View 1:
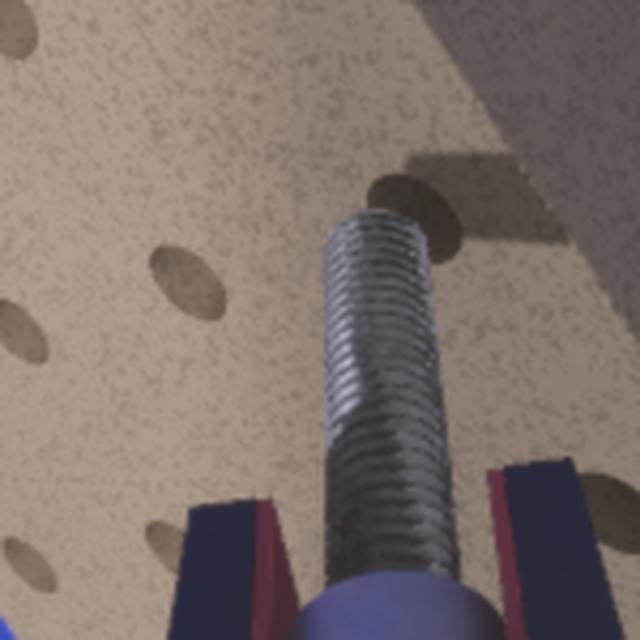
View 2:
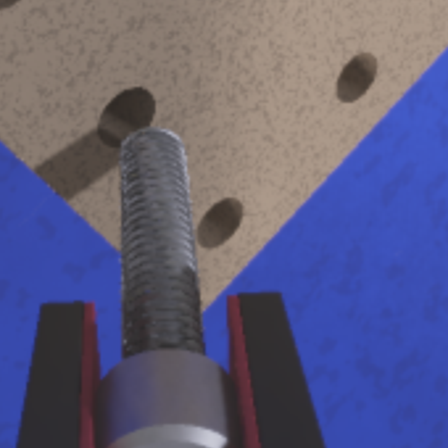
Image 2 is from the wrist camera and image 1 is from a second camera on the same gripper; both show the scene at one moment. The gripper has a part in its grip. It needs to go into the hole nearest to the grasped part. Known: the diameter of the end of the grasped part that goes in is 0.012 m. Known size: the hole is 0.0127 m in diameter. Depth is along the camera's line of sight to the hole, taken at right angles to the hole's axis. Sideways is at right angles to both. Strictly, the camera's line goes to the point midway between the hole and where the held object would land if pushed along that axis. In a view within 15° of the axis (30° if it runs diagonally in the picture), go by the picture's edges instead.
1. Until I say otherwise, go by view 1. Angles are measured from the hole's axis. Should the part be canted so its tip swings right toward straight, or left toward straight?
Right
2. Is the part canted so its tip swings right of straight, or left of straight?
Left
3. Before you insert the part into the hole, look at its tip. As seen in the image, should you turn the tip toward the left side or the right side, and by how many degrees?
The right side, 26 degrees
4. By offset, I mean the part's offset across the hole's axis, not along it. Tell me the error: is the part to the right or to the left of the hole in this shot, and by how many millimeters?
To the left, 1.3 millimeters
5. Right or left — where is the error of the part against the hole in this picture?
Left
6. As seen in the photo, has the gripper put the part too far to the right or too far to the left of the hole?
It has put it too far to the left.
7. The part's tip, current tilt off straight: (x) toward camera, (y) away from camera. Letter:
y
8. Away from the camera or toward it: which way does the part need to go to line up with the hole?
away
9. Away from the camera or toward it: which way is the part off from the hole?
toward
